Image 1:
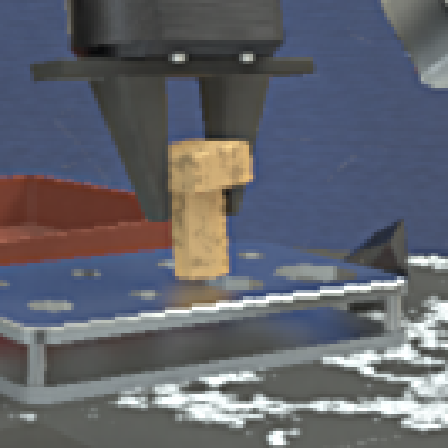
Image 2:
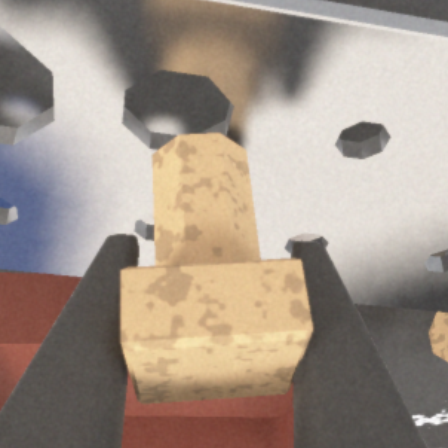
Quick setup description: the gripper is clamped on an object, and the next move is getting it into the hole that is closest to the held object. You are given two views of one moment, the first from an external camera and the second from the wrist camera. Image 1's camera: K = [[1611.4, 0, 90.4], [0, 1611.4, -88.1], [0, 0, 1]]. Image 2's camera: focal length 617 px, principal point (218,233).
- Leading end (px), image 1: (202,272)
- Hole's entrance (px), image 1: (234,283)
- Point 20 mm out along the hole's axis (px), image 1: (235,224)
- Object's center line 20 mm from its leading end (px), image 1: (197,214)
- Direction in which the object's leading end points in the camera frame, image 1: [0.08, 1.00, -0.01]
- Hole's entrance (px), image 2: (177,115)
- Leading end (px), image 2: (199,164)
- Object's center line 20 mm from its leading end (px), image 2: (206,251)
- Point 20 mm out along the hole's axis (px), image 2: (172,198)
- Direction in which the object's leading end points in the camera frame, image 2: [-0.08, -0.85, 0.53]
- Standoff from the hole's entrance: 2.5 mm
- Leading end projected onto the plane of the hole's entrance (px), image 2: (199,155)
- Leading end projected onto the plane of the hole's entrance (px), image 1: (202,279)
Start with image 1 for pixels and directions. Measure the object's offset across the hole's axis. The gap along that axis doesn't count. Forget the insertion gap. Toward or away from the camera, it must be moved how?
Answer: Toward the camera
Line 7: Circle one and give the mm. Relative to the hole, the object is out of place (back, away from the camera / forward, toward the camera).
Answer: Back, away from the camera, 4.3 mm
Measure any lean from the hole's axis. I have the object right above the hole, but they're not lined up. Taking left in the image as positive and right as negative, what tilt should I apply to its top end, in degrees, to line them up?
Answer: -5.9°
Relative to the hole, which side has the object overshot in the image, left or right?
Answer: Left
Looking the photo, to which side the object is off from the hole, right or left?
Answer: Left
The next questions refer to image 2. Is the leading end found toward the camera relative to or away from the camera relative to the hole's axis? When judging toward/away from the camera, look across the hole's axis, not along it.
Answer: Away
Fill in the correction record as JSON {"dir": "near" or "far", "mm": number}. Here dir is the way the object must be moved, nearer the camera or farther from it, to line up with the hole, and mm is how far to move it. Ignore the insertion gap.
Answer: {"dir": "near", "mm": 10.8}
